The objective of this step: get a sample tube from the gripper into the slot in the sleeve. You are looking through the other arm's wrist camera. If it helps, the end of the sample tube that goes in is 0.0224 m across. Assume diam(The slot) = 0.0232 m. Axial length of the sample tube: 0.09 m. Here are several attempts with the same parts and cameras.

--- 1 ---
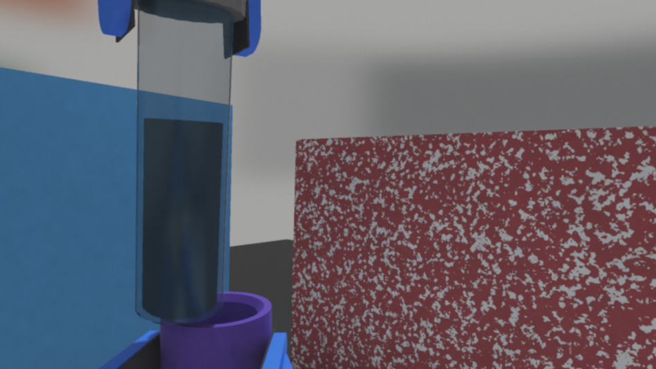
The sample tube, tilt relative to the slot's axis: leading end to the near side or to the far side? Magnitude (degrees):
far side, 5.2°
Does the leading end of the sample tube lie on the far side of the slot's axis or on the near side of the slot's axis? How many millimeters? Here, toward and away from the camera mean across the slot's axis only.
near side, 8 mm
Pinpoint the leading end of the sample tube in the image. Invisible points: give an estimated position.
[180, 308]

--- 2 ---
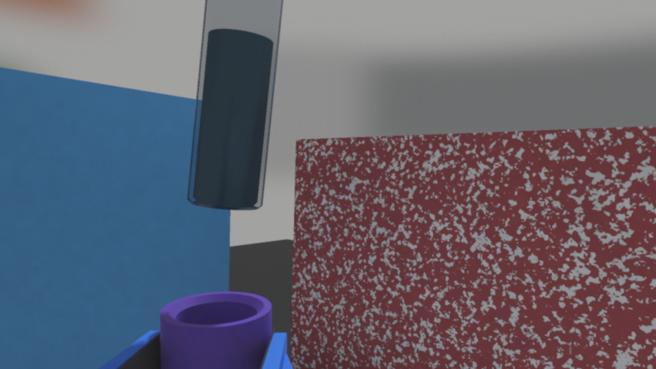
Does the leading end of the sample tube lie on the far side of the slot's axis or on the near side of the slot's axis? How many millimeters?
far side, 6 mm
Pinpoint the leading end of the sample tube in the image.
[225, 205]

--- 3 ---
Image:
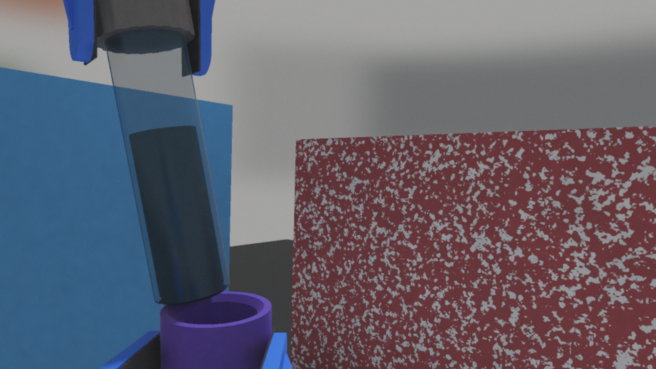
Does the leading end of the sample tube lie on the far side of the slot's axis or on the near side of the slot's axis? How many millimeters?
far side, 8 mm
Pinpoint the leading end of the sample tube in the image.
[193, 294]

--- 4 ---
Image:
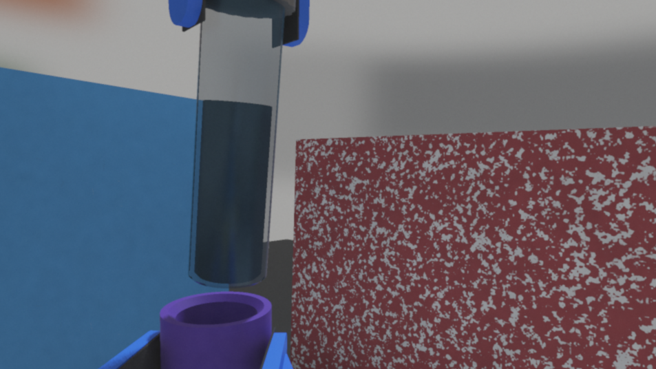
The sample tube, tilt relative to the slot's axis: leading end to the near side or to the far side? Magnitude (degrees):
far side, 3.6°
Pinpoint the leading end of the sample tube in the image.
[227, 276]
